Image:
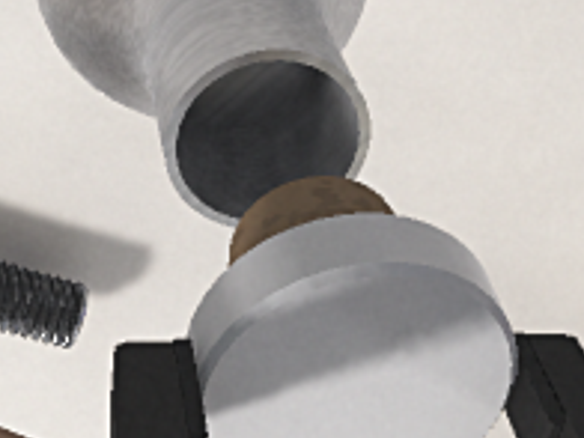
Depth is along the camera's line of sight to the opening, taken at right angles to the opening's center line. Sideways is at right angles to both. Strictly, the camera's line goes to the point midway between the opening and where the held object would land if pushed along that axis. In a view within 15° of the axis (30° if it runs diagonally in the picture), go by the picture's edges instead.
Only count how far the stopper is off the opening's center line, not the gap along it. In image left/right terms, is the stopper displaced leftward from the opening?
No
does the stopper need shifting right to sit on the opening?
no
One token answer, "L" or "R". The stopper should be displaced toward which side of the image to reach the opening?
L
